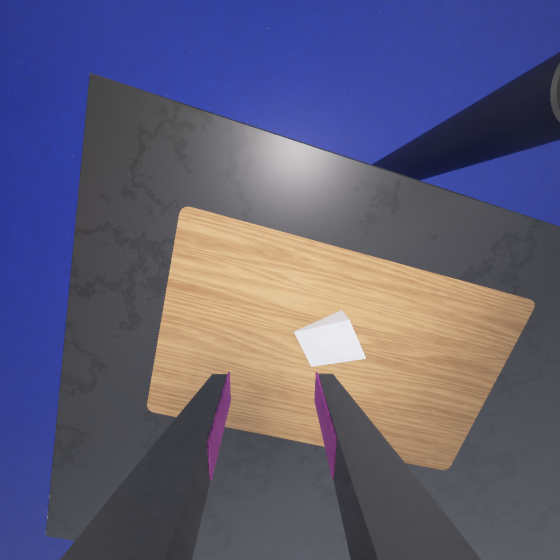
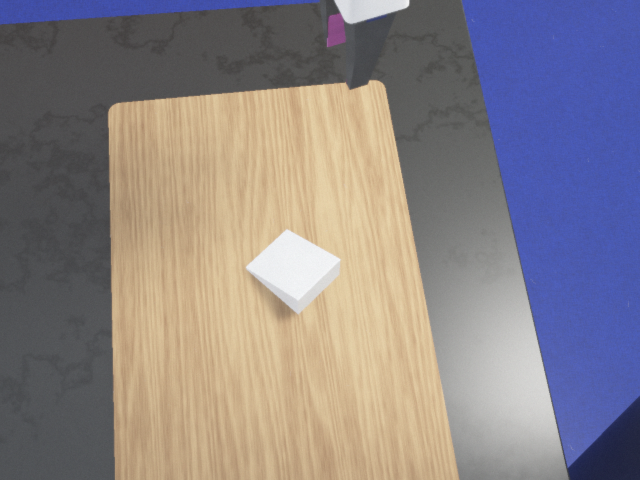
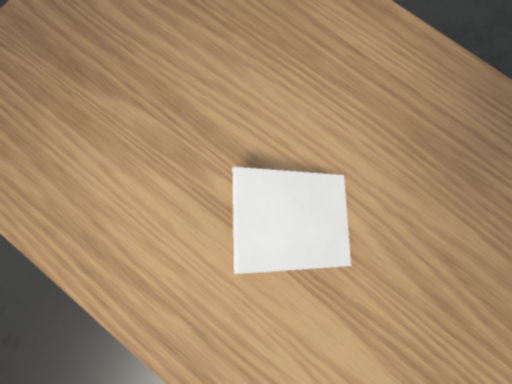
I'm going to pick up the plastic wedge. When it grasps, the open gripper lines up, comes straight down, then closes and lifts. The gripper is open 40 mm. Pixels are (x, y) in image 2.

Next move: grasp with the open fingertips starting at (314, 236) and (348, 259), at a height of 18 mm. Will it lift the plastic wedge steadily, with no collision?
No.
